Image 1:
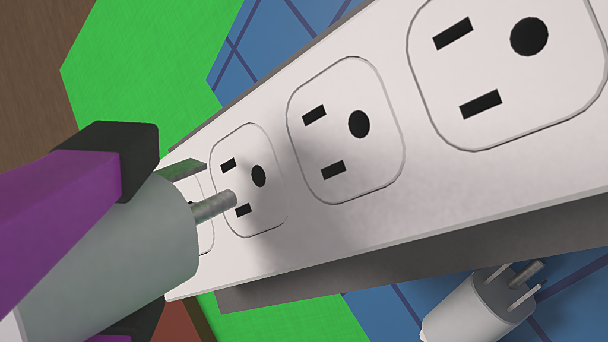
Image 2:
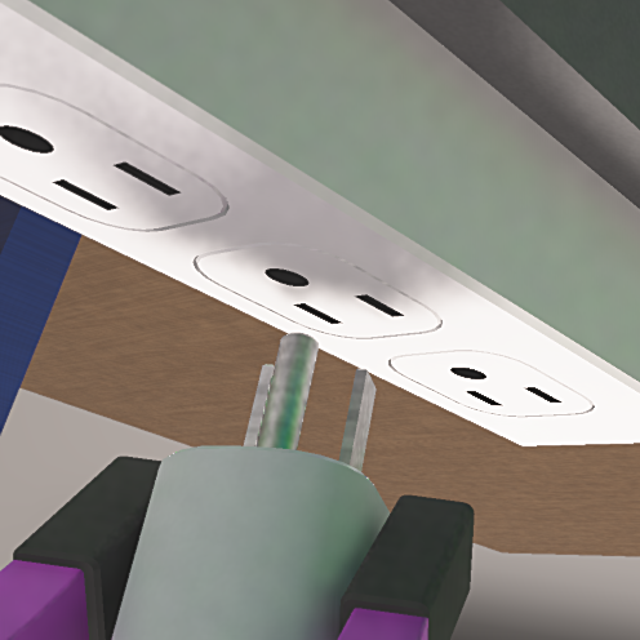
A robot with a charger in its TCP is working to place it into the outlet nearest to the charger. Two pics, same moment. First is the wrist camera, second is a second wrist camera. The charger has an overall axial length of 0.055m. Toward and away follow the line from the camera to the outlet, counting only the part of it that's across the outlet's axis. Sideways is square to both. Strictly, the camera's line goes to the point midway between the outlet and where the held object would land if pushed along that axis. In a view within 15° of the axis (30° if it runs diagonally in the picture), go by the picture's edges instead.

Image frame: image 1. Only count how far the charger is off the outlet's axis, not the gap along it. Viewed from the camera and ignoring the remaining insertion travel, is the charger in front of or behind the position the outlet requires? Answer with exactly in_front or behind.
behind
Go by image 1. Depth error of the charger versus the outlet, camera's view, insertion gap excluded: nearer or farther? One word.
farther
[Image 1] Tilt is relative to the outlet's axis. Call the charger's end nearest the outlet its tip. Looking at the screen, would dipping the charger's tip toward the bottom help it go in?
Yes
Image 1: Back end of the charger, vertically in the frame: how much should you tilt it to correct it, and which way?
8.7°, up
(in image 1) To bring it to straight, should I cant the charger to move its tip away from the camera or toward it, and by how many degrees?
Tip toward the camera, 3.1°
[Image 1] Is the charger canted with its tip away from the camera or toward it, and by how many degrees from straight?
Tip away from the camera, 3.1°
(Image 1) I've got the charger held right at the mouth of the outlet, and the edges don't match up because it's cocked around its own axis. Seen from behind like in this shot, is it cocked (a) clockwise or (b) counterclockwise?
a
